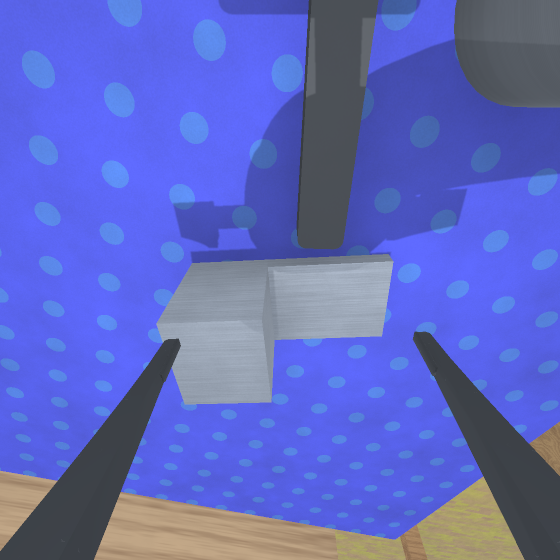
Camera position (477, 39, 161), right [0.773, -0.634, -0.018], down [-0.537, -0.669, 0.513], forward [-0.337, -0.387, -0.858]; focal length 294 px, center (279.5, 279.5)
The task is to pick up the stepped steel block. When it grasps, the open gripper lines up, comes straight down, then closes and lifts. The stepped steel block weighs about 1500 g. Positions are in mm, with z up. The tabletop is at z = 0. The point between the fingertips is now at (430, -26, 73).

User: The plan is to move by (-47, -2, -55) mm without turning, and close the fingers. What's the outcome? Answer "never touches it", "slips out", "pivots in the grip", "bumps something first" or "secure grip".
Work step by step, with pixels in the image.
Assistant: Open fingertips: (160, 316) and (308, 312)
Their height above the table: 17 mm
Way in: clear.
The fingers overlap it by 41 mm from their tips.
Width at the pads: 47 mm
Once gripped, the pads press on it head-on.
Weight: about 1500 g
Center of mass: (250, 321), 14 mm horizontally from the middle of where it's gripped
The pads can hold that.
Answer: secure grip
